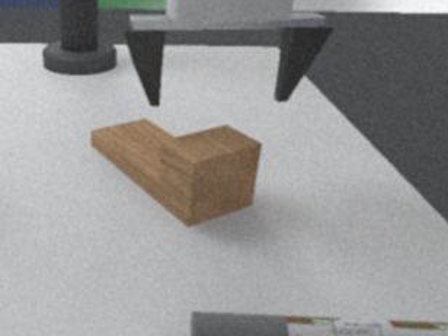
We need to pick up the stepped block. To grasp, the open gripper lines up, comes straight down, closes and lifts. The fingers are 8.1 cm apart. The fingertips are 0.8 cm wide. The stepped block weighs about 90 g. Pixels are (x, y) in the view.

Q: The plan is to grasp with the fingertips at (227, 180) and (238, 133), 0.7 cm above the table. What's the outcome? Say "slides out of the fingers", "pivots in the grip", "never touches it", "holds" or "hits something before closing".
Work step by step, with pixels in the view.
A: Way in: a finger hits the stepped block at (238, 131).
Answer: hits something before closing
